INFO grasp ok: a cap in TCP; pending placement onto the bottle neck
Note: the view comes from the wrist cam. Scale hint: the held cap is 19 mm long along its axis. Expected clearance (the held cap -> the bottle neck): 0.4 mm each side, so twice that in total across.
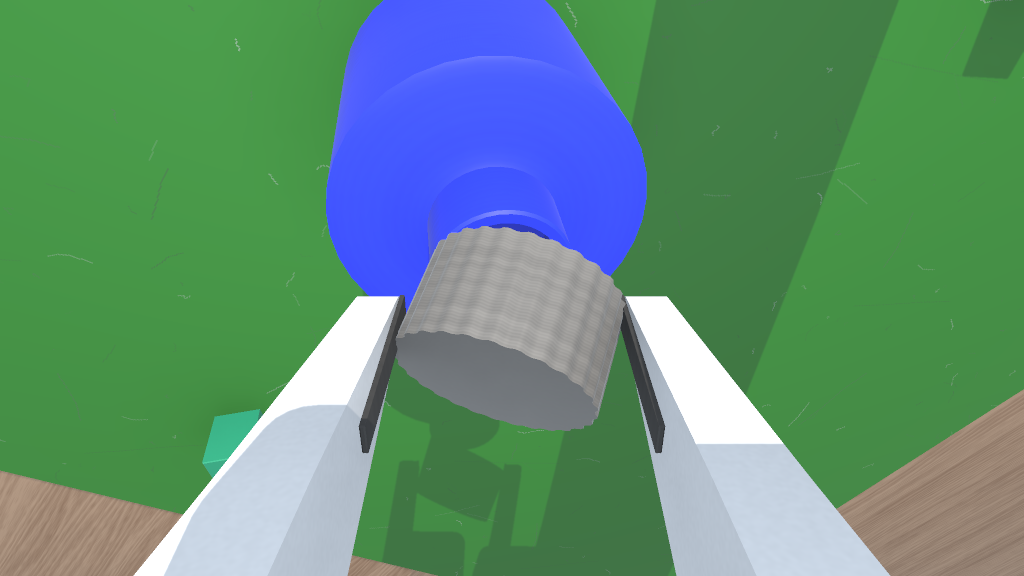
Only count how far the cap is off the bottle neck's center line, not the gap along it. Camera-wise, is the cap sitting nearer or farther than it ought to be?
nearer
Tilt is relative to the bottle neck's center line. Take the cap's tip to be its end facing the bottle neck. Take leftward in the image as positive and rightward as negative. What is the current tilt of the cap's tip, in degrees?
-29°
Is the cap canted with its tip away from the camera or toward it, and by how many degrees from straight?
Tip toward the camera, 18°
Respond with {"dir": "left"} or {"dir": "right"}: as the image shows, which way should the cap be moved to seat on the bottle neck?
{"dir": "left"}
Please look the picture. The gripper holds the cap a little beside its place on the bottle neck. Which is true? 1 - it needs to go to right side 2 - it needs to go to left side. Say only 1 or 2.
2
